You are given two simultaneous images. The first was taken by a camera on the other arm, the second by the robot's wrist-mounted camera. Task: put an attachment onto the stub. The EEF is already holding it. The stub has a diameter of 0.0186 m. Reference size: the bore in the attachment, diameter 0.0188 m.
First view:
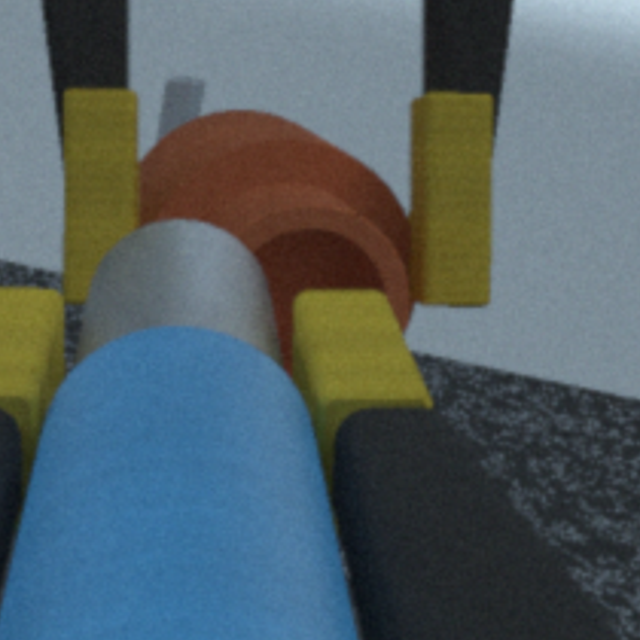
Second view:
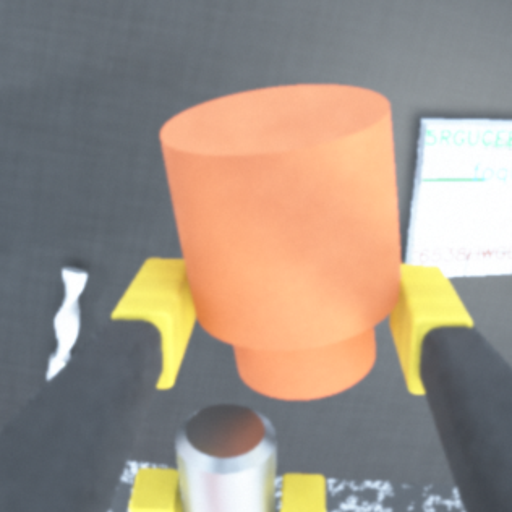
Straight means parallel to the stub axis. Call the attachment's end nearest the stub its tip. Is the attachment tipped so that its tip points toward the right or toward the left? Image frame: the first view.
Its tip points toward the right.
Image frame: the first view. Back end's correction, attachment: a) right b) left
a
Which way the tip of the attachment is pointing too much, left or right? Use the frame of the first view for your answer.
It points too much to the right.
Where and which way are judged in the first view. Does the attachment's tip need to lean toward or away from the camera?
It needs to lean away from the camera.
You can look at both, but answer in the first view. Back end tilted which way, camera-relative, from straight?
Away from the camera.
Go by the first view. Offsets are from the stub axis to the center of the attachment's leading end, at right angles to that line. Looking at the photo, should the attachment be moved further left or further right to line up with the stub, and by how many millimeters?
Further left, 13 mm
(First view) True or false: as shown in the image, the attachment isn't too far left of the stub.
True
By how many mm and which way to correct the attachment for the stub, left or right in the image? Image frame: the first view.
13 mm left
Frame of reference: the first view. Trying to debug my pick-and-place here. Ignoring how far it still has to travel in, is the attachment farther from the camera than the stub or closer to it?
Farther
